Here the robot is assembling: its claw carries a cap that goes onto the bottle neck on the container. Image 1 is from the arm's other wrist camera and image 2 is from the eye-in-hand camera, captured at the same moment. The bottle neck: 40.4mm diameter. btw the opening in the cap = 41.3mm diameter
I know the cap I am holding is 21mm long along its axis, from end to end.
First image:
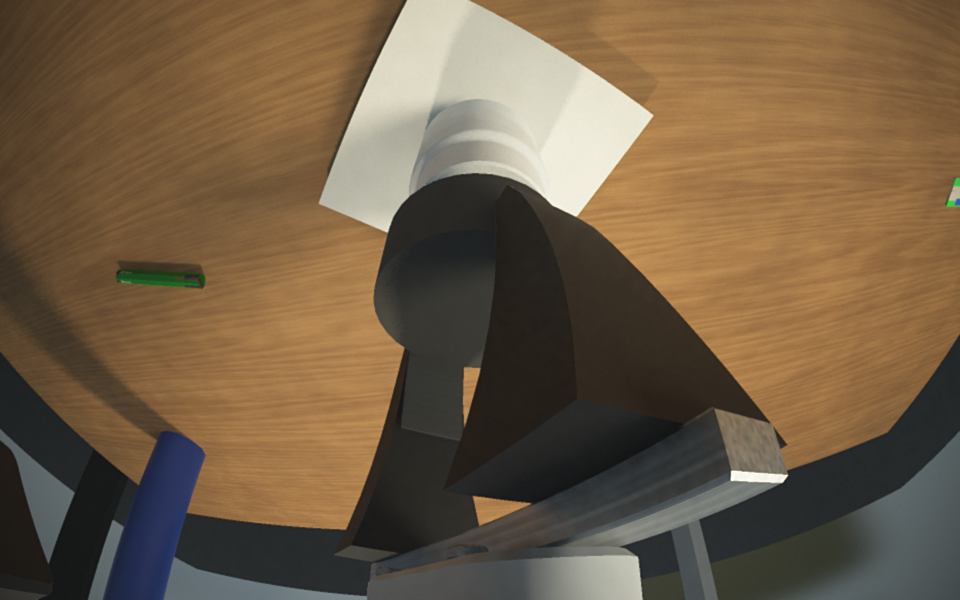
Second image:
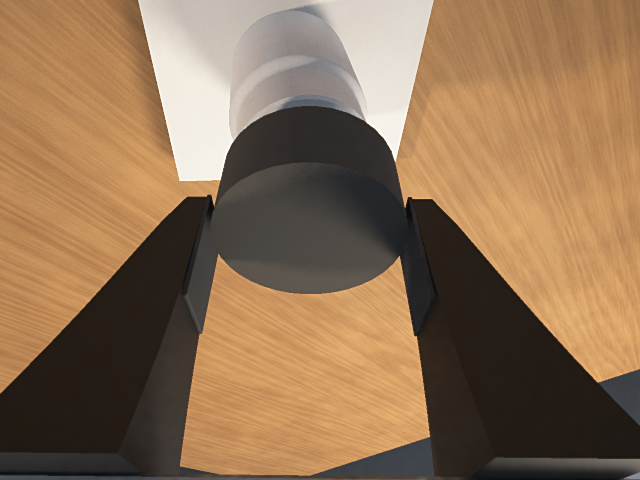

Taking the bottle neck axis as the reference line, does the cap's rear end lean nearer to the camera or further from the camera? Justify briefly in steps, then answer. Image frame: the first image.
If it were straight, the cap would be seen about 34° from end-on
It's seen about 41° from end-on
Its rear end leans 41 - 34 = 7° further from the camera, so its leading end points nearer to the camera
Answer: further
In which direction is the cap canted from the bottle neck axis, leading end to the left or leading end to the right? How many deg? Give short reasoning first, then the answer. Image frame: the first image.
Leading end at [476, 249]
20 mm back along its center line: [476, 308]
If it were straight, that would be at [477, 300]
The difference has a component of 1.6 px to the left
At about 4.49 px/mm, that's 1.6 / 4.49 = 0.4 mm
Its rear end leans asin(0.4 / 20) = 1° that way, so its leading end points to the right
Answer: right, 1 degree
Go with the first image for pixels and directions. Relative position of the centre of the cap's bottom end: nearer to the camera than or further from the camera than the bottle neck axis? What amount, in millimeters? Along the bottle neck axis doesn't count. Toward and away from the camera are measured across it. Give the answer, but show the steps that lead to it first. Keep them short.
The first image: leading end at [476, 249], bottle neck at [480, 228]
The second image: leading end at [309, 181], bottle neck at [305, 160]
Let g be the gap along the axis, d the offset away from the first image's camera, and s the offset to the right in the first image
s ≈ -1.1 mm
In the first image it looks 5.4 mm out along the axis: 0.52 g + 0.86 d + 0.01 s = 5.4
In the second image it looks 0.1 mm across the axis (right is positive): -0.94 d + 0.34 s = 0.1
Solving: g = 11.2 mm, d = -0.5 mm
Answer: nearer, 0.5 mm
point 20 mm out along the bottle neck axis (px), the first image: [481, 271]
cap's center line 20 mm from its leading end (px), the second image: [309, 237]
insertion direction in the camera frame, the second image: [-0.11, -0.71, 0.69]
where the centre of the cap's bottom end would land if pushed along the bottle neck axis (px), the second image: [305, 157]
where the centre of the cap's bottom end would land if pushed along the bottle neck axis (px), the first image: [476, 227]
